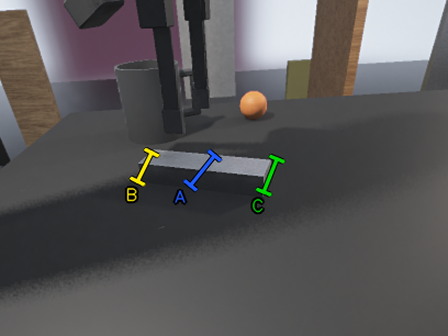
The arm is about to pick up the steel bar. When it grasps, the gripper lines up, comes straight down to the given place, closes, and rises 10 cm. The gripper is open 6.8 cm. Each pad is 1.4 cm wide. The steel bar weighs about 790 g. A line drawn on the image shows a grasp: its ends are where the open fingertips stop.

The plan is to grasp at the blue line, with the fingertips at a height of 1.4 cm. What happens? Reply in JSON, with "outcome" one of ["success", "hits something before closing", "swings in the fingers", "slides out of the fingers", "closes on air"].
{"outcome": "success"}
